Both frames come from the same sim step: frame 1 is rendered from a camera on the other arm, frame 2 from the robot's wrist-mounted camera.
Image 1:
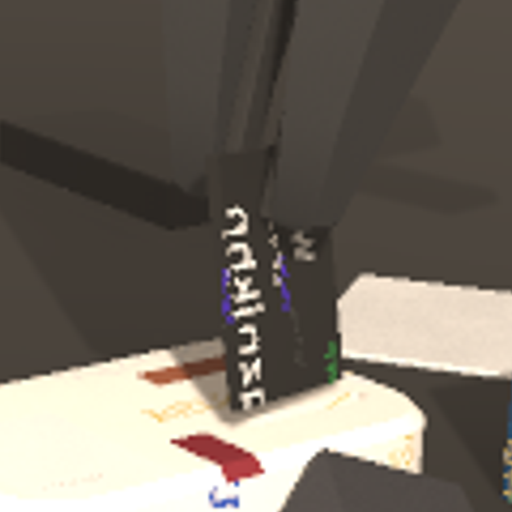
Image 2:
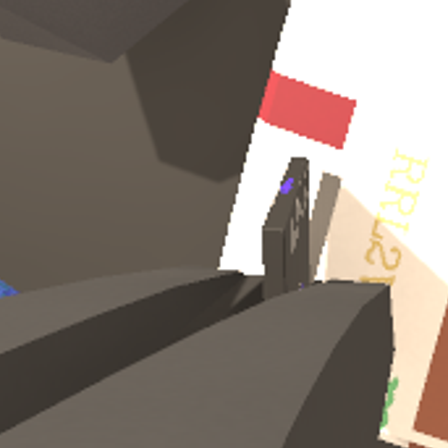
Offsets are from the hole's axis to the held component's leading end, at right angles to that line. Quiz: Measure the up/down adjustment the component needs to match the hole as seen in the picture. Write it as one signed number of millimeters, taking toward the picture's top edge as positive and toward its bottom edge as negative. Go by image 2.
-2 mm
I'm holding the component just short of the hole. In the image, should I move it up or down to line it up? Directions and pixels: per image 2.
down
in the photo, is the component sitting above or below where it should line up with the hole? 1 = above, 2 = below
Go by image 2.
1
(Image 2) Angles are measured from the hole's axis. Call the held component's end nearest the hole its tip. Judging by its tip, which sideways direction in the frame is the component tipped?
Left
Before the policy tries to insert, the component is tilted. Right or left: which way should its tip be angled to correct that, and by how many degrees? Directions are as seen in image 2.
Right, 13 degrees
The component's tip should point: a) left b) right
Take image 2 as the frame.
b
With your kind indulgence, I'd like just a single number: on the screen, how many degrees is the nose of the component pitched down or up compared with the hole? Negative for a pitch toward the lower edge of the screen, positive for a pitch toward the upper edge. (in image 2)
+5°
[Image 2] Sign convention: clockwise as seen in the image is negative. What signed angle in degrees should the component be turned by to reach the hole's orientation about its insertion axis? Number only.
-15
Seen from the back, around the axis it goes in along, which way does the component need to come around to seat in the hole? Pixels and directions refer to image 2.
Clockwise
